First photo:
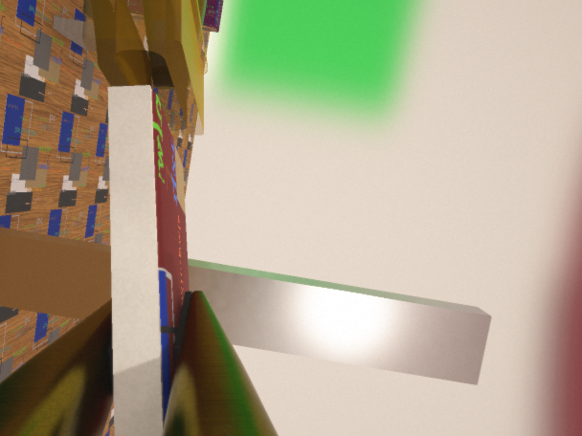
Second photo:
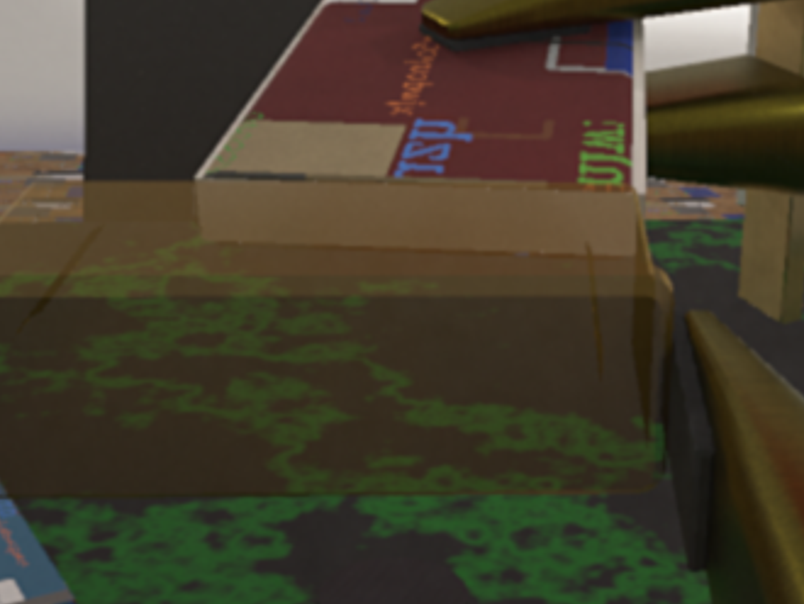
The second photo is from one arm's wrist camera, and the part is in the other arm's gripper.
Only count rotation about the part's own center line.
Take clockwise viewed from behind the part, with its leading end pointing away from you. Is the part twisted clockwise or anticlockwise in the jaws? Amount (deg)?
0.0°
